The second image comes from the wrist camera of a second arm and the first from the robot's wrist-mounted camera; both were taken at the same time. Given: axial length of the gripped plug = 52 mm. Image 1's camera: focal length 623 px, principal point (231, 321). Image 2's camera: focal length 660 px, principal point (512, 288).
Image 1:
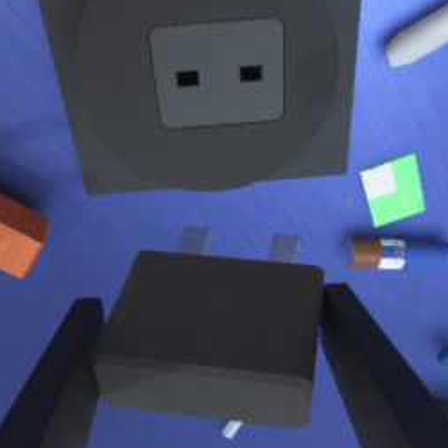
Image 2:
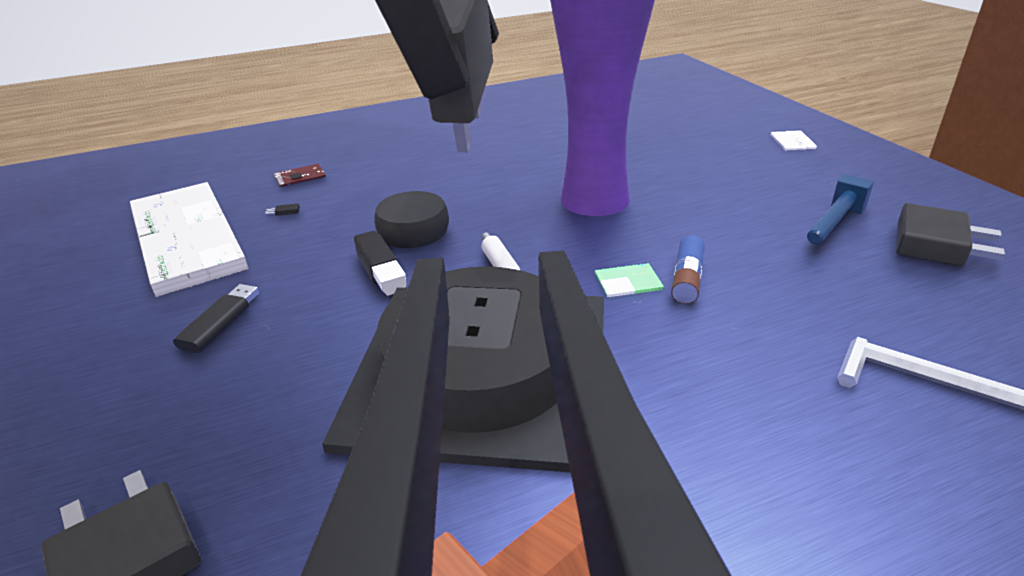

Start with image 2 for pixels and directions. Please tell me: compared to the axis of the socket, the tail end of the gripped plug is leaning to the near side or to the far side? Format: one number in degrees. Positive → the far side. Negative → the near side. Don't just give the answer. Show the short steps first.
If it were straight, the gripped plug would be seen about 69° from end-on
It's seen about 56° from end-on
Its tail end leans 69 - 56 = 13° to the near side, so its tip points to the far side
Answer: -13
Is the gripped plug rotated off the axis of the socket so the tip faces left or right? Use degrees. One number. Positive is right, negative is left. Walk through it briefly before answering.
Tip at (470, 130)
30 mm back along its center line: (459, 58)
If it were straight, that would be at (463, 50)
The difference has a component of 4.5 px left
At about 2.84 px/mm, that's 4.5 / 2.84 = 1.6 mm
Its tail end leans asin(1.6 / 30) = 3° that way, so its tip points right
Answer: 3
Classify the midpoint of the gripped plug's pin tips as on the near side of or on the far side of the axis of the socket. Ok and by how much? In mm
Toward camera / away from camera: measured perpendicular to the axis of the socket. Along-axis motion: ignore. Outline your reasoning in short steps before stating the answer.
Image 2: tip at (470, 130), socket at (477, 315)
Image 1: tip at (241, 235), socket at (219, 76)
Let g be the gap along the axis, d the offset away from image 2's camera, and s the offset to the right in image 2
s ≈ 3.4 mm
In image 2 it looks 70.6 mm out along the axis: 0.8 g + 0.6 d = 70.6
In image 1 it looks 0.7 mm across the axis (right is positive): 0.99 d + 0.17 s = 0.7
Solving: g = 88.2 mm, d = 0.1 mm
Answer: 0.1 mm to the far side
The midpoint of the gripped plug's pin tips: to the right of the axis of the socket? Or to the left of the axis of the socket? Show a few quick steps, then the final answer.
Tip at (470, 130), socket at (477, 315)
Gap along the axis ≈ 88.3 mm
Pushed straight in, it lands at (484, 314)
Its miss has a component of 7.5 px right
Scale that way ≈ 2.18 px/mm
Offset = 7.5 / 2.18 = 3.4 mm
Answer: Right
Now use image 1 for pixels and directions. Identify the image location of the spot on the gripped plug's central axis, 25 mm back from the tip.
(223, 303)
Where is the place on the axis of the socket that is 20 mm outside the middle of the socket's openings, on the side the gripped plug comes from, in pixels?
(222, 101)
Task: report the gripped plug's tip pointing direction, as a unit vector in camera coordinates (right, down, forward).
[0.17, -0.69, 0.70]
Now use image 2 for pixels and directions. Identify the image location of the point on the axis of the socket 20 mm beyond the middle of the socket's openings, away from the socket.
(474, 279)
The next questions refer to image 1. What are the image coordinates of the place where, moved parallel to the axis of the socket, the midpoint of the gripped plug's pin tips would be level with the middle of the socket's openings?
(222, 85)
